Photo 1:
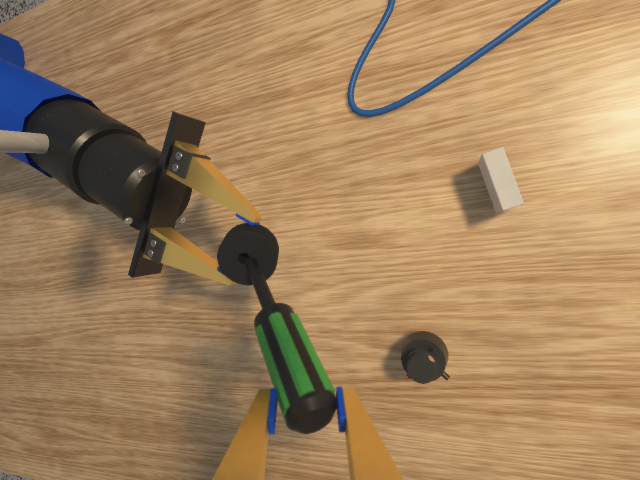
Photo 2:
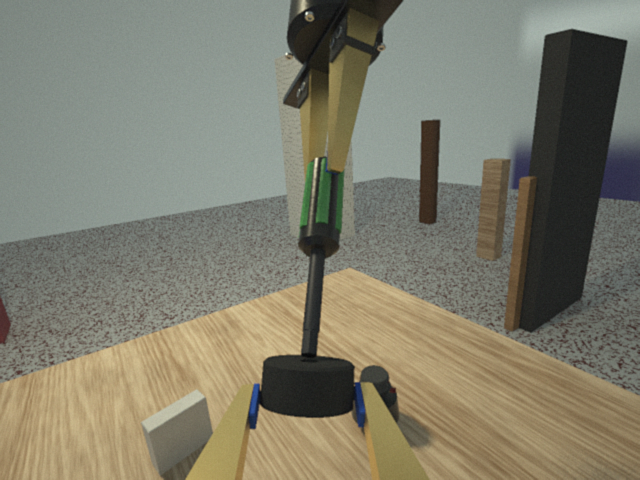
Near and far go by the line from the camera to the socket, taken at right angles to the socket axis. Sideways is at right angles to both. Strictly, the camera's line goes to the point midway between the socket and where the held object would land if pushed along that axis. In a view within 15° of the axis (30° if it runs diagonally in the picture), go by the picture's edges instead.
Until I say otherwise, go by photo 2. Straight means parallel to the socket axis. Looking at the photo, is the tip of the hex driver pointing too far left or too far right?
It's pointing too far left.
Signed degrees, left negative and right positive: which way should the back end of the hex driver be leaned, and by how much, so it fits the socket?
-2°
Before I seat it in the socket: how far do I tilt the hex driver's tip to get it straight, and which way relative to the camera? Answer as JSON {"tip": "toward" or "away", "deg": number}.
{"tip": "away", "deg": 22}
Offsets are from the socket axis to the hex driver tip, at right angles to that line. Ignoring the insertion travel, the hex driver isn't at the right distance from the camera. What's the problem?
It's too far from the camera.
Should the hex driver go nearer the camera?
Yes
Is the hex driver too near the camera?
No
